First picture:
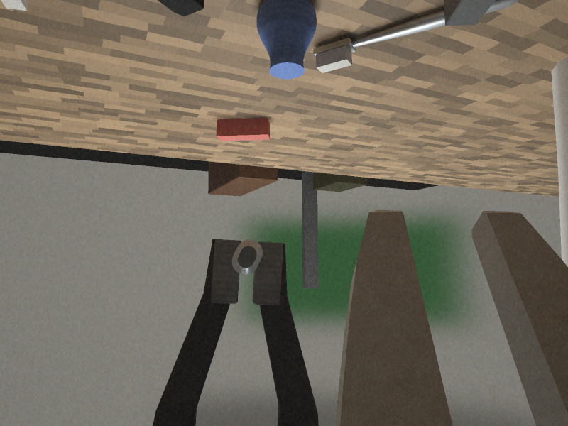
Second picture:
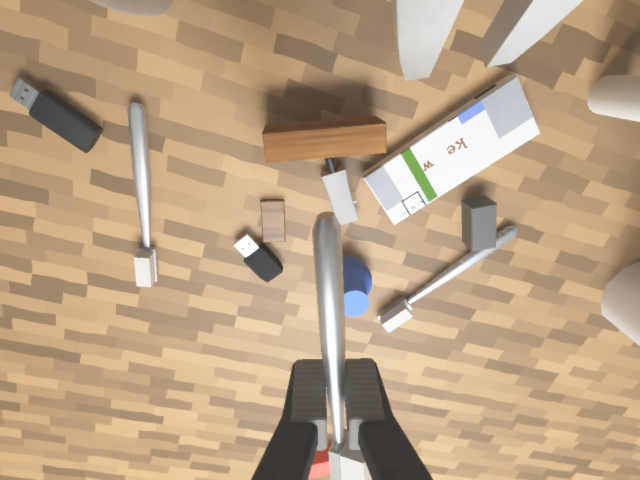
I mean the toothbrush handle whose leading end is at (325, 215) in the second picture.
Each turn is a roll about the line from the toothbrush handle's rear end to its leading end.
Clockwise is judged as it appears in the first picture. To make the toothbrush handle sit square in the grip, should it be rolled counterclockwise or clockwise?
Counterclockwise
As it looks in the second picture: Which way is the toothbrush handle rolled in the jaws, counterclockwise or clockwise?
Clockwise
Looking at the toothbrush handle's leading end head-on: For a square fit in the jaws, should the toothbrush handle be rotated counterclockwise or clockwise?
Counterclockwise
